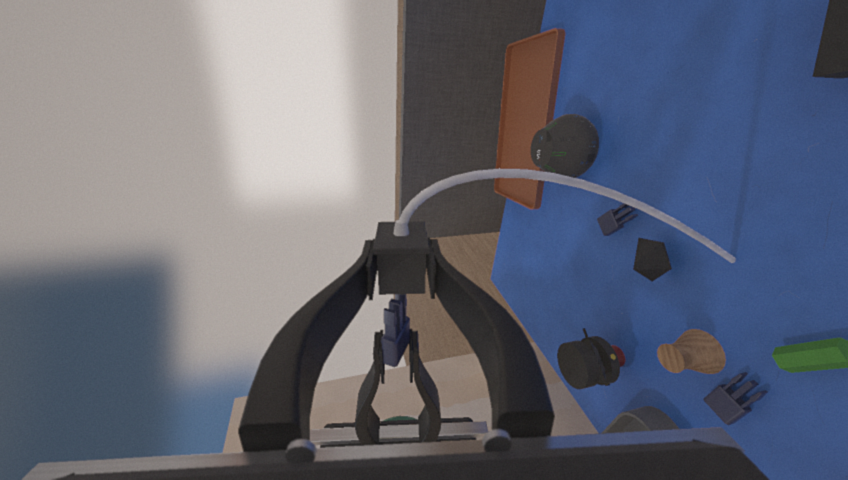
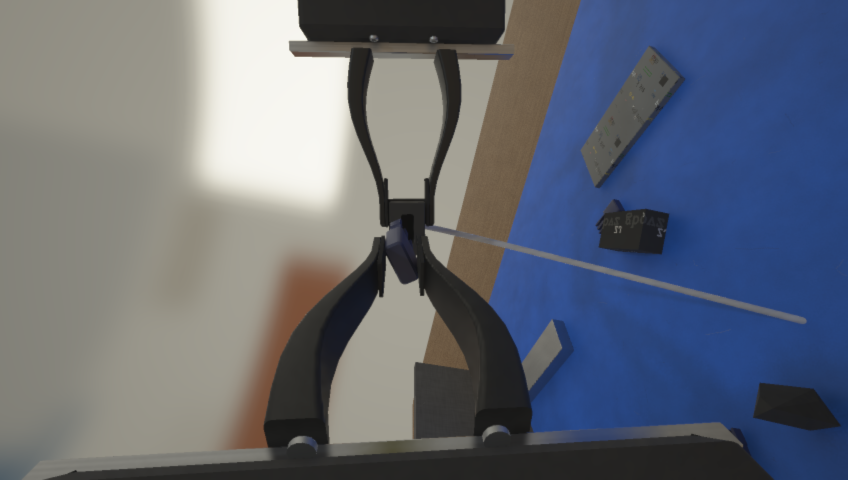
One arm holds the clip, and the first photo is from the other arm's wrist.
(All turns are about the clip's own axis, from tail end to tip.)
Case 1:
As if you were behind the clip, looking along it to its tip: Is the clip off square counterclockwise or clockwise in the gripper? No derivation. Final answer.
Counterclockwise
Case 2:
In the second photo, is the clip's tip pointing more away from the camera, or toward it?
Away
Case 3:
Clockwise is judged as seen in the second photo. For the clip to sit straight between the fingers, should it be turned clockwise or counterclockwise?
Clockwise
